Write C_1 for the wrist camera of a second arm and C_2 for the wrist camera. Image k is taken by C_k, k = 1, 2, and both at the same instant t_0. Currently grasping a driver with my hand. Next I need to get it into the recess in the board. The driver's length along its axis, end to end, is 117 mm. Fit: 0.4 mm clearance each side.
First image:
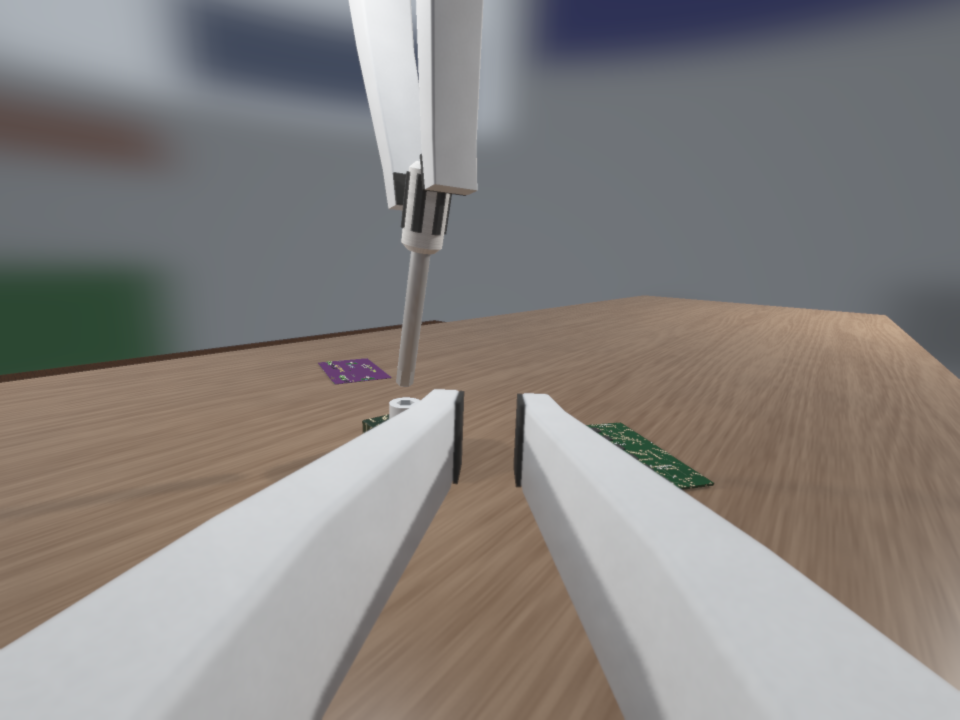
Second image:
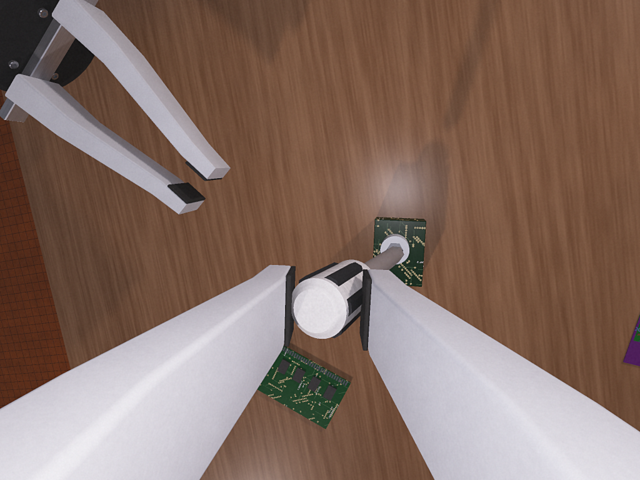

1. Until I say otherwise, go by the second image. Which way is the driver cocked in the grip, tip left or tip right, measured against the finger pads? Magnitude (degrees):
right, 23°
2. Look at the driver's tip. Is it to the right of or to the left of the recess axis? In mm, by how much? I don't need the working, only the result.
right, 1 mm
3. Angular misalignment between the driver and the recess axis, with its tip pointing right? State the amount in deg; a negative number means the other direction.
13
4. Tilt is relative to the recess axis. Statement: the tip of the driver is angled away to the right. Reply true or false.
true
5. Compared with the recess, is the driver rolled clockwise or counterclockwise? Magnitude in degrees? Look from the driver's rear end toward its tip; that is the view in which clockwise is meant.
clockwise, 1°
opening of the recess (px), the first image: (405, 402)
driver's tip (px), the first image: (404, 383)
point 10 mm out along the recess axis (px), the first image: (405, 386)
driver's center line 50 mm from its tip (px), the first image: (414, 300)
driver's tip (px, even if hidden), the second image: (396, 253)
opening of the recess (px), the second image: (394, 250)
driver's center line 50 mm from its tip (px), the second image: (372, 269)
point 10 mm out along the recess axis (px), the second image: (394, 253)
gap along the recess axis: 11 mm
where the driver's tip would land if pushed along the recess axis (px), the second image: (396, 250)
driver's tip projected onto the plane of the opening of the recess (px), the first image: (404, 402)
